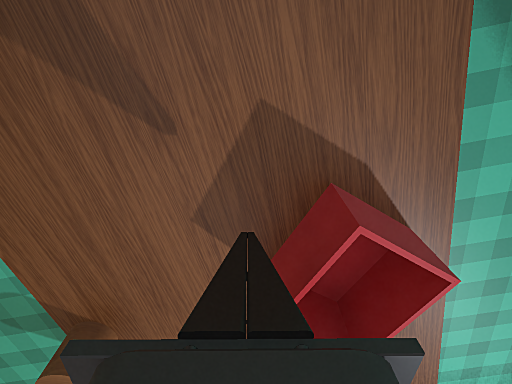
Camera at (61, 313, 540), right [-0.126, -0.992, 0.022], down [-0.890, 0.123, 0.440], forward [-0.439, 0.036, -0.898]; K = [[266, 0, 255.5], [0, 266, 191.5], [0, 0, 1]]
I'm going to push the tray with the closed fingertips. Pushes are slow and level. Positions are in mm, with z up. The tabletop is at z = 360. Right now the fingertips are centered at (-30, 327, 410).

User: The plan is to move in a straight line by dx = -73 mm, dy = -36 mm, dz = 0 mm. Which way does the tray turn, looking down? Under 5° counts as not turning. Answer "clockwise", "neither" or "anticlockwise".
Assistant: anticlockwise
